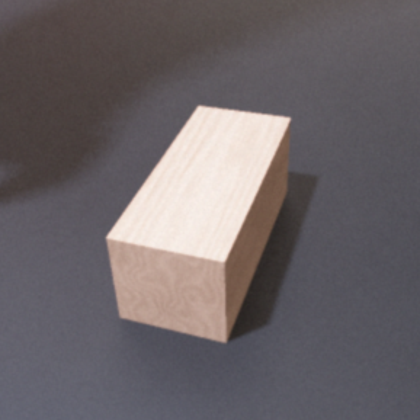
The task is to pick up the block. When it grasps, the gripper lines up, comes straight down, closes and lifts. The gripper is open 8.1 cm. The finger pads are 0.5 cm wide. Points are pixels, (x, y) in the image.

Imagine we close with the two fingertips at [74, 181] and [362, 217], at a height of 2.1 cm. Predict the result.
It's held firmly, and lifts cleanly.
